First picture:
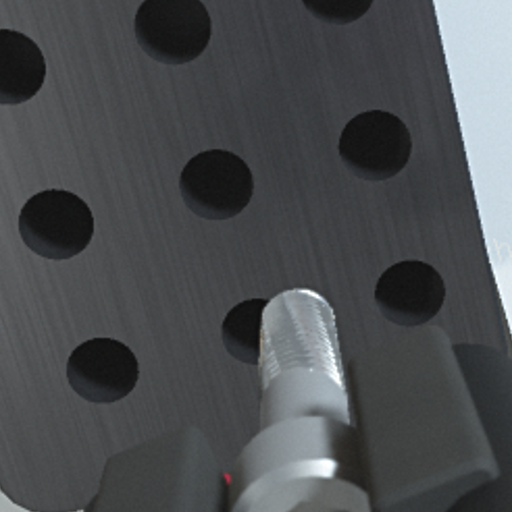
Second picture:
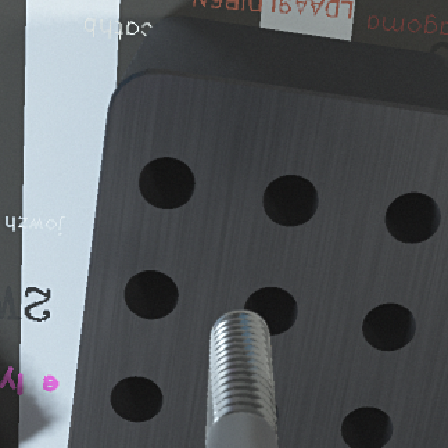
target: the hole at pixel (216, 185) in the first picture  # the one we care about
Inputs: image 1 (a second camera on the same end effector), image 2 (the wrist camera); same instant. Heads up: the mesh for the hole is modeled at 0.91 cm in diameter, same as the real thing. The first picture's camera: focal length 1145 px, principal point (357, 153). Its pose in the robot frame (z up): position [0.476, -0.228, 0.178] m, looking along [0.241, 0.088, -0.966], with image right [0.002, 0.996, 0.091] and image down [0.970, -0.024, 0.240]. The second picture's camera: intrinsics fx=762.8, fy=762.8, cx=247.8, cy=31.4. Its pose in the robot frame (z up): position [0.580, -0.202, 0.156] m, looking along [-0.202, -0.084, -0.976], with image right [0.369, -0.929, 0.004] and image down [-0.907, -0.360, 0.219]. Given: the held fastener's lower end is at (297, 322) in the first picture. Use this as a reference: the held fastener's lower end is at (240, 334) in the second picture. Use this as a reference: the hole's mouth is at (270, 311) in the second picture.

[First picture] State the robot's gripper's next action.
Shift the held fastener 8.9 mm to the left and 8.8 mm toward the viewer. Then push it straight in.
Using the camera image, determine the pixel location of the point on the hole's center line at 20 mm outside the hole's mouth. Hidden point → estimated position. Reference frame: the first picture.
(211, 235)
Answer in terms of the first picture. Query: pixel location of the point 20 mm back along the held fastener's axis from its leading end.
(303, 410)
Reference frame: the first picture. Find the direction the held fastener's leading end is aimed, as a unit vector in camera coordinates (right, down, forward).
[-0.08, -0.25, 0.97]
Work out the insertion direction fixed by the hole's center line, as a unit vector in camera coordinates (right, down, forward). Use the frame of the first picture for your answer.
[-0.09, -0.24, 0.97]
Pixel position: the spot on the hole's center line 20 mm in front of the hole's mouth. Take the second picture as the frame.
(275, 393)
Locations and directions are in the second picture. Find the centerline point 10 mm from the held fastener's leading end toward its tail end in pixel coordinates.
(240, 384)
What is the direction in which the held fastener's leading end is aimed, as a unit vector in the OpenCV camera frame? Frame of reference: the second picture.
[-0.02, -0.22, 0.98]
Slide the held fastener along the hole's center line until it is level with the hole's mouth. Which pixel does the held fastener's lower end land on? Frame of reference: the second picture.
(241, 248)
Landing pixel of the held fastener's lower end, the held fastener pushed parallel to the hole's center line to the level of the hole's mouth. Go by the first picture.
(289, 251)
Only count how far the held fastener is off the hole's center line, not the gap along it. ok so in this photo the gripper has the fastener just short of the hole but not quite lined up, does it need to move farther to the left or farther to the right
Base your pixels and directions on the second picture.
farther to the right
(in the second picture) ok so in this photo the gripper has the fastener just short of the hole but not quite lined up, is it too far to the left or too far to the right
too far to the left
